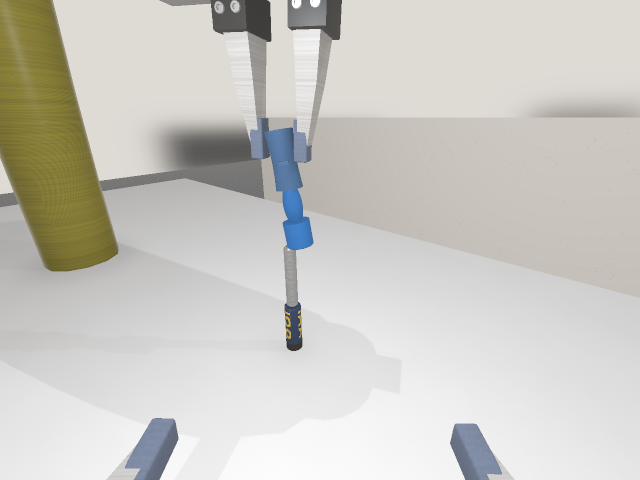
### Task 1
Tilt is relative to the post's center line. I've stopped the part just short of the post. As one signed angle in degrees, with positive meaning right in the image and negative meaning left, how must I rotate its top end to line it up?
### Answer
8.3°

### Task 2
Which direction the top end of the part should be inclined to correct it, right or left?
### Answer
It should be inclined to the right.

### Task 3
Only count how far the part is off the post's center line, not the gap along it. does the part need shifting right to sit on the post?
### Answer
no

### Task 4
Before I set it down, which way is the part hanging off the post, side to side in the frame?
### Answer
Right

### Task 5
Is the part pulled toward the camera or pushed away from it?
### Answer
pulled

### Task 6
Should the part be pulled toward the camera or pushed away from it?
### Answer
pushed

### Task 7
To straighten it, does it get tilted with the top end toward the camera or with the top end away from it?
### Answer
Top toward

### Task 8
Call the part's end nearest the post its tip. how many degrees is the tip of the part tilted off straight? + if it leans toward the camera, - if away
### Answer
+4.6°
